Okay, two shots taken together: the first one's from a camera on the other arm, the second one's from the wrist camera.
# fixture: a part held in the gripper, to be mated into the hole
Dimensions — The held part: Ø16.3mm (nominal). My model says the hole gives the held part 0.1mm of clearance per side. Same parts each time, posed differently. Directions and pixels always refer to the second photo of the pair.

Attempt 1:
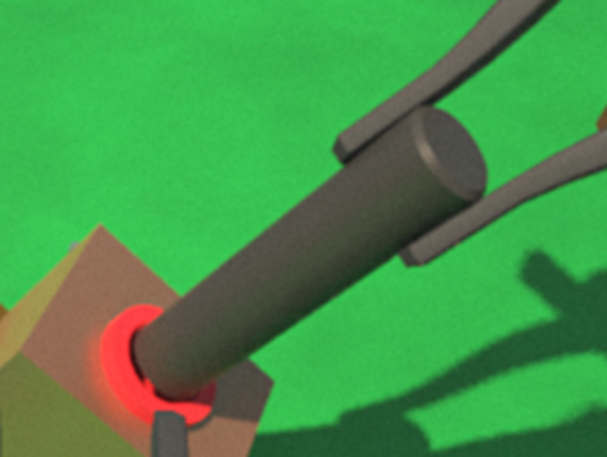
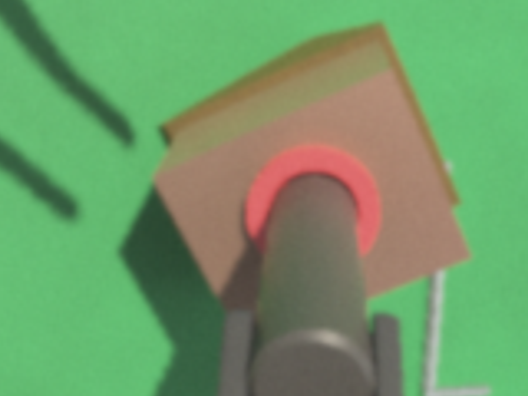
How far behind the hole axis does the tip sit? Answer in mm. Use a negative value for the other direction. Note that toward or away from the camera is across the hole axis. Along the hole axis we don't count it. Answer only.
0
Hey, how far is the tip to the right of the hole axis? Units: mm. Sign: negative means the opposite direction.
0
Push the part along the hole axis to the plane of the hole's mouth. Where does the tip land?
(313, 214)

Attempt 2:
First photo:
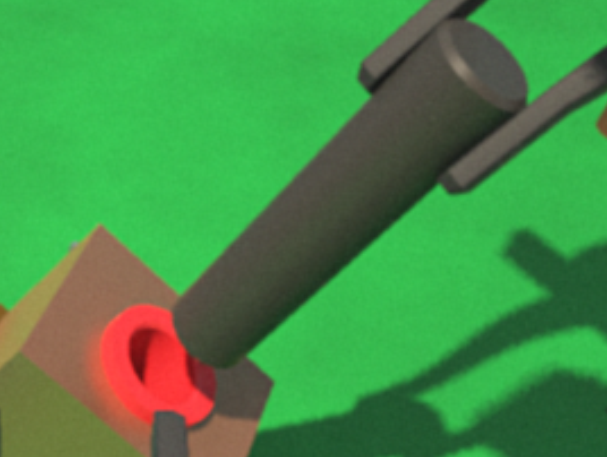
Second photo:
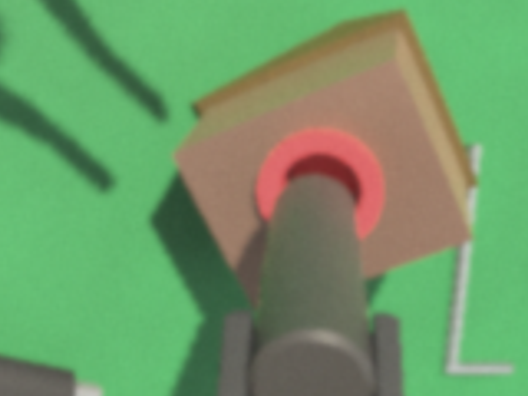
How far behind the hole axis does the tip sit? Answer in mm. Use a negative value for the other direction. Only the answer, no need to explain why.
0
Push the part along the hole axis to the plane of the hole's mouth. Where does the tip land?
(319, 193)

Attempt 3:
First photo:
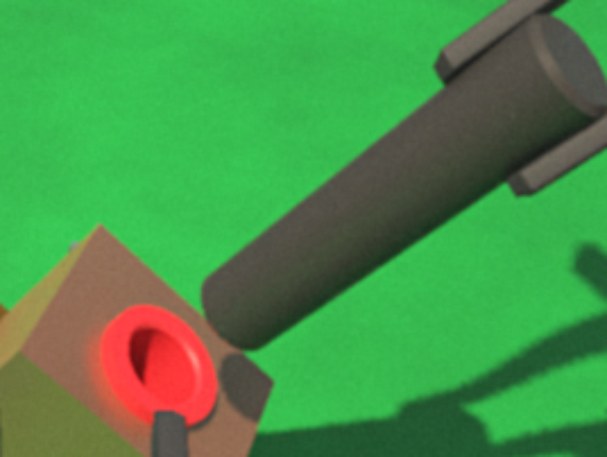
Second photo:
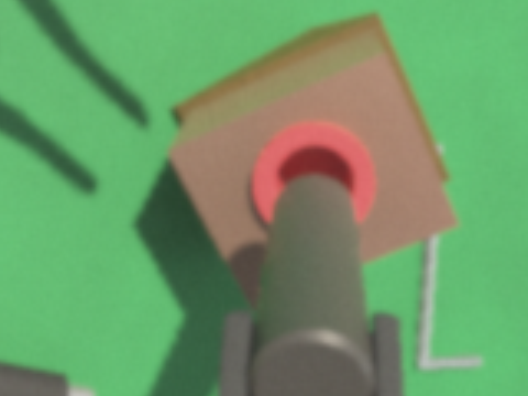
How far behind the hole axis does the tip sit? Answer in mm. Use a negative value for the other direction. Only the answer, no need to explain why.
0
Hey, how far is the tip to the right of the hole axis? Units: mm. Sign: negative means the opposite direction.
0
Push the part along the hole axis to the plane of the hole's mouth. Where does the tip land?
(314, 184)

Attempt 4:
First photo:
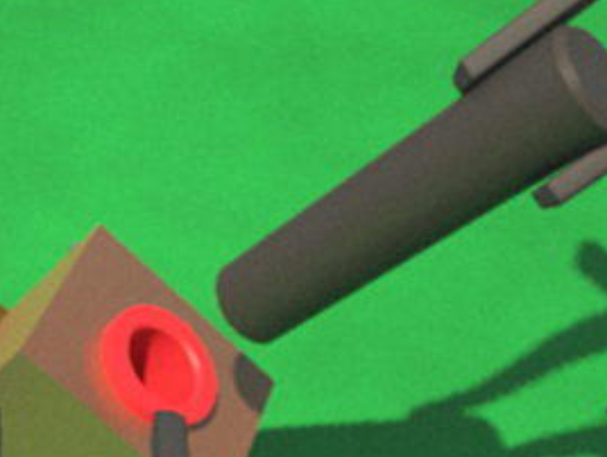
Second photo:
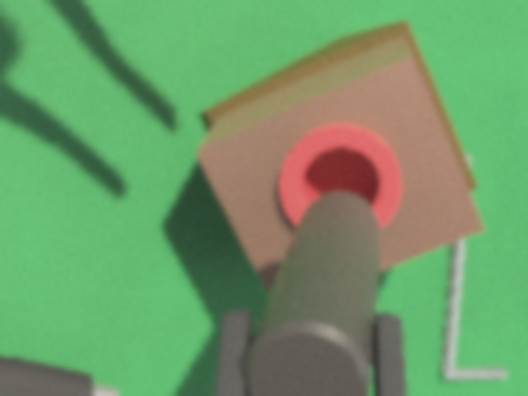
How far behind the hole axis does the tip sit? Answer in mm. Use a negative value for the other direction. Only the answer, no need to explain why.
+3
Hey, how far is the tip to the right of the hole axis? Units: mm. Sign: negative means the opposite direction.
0
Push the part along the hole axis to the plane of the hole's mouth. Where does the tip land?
(340, 201)
